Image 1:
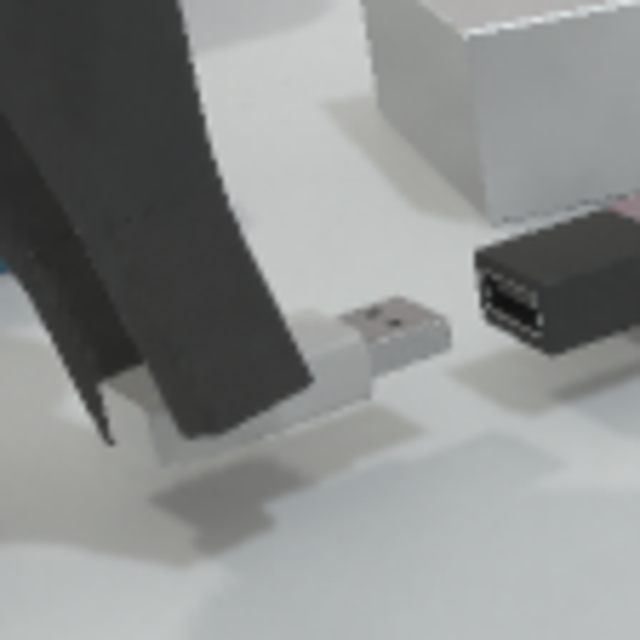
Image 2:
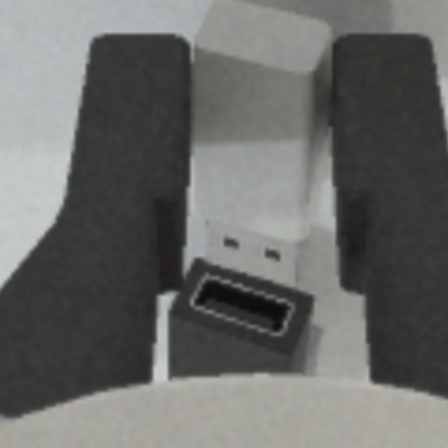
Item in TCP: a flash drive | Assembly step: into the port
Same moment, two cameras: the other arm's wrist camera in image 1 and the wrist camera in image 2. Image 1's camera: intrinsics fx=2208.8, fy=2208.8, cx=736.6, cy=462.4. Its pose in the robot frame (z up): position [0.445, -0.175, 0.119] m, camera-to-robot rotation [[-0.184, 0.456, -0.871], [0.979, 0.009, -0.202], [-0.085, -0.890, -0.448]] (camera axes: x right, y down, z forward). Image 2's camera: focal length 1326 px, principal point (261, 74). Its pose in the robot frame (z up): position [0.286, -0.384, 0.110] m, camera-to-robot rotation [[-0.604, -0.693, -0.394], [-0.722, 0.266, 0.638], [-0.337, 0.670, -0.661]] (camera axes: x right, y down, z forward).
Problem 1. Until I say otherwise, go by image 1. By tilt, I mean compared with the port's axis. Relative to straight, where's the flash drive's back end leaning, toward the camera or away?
It's leaning toward the camera.
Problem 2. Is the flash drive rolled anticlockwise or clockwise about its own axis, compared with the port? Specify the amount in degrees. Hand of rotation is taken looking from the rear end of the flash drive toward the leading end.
Anticlockwise, 1 degree
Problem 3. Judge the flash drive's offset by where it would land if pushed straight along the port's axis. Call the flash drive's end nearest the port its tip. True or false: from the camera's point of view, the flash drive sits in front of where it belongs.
False
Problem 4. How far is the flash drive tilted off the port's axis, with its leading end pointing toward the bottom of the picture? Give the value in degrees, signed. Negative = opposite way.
-1
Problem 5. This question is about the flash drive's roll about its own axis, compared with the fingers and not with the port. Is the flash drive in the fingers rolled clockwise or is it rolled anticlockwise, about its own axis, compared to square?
Clockwise
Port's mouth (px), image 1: (512, 302)
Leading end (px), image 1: (426, 321)
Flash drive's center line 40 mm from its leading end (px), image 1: (131, 426)
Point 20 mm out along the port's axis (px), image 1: (373, 350)
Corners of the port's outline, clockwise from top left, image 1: (485, 272), (535, 297), (540, 334), (490, 307)
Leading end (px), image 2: (256, 262)
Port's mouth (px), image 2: (242, 305)
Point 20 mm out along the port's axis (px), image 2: (249, 214)
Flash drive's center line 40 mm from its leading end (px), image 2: (262, 36)
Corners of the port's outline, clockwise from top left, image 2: (205, 276), (292, 305), (279, 334), (192, 304)
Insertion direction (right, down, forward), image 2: [-0.06, 0.69, 0.72]
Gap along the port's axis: 11 mm
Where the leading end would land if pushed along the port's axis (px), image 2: (251, 312)
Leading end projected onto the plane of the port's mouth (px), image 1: (505, 295)
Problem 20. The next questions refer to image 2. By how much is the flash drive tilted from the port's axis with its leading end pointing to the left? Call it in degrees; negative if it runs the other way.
-2
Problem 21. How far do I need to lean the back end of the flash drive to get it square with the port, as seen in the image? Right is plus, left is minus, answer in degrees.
2°
